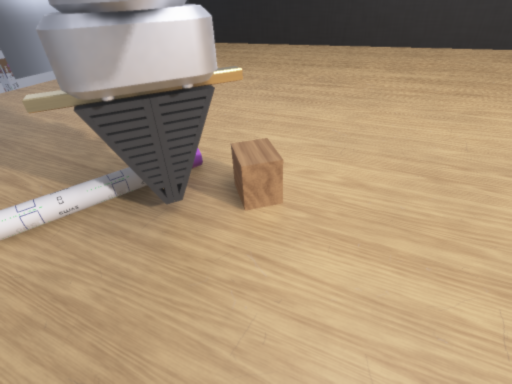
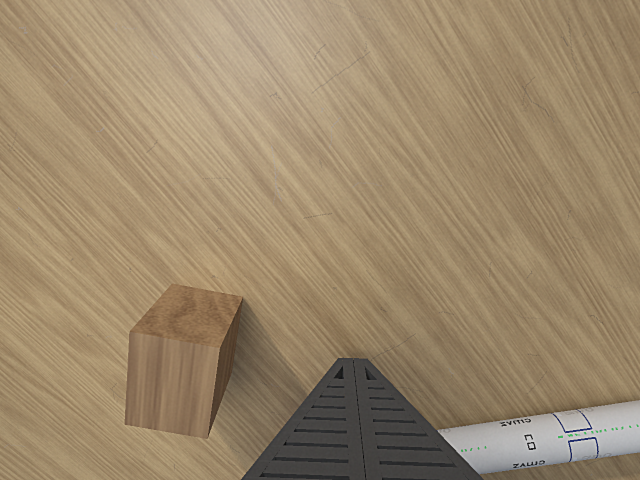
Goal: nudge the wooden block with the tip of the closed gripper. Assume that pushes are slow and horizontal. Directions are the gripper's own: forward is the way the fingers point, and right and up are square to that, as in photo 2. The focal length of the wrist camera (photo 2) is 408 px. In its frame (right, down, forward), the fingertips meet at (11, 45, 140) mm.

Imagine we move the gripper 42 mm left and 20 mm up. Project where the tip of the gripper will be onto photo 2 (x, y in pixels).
(227, 316)

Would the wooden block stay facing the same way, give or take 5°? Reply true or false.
false
